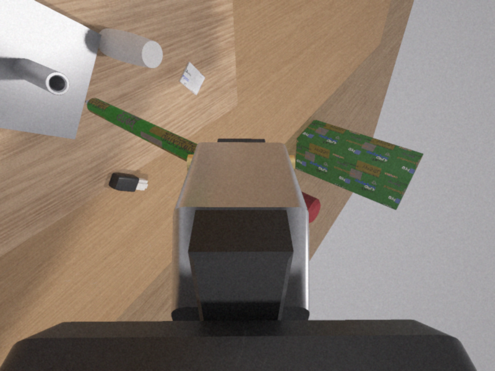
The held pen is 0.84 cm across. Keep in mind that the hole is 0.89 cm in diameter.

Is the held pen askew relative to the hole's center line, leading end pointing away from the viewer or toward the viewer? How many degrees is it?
away, 4°
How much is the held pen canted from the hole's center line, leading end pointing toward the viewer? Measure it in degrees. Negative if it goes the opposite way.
-4
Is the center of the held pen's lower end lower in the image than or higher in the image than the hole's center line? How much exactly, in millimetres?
lower, 2.5 mm
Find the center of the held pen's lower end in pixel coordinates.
(85, 101)
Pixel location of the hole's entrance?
(58, 83)
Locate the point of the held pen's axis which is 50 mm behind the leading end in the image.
(136, 125)
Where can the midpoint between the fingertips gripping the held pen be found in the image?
(241, 171)
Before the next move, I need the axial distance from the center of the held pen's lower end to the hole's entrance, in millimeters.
32.3 mm
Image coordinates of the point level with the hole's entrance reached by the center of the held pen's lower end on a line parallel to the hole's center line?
(56, 87)
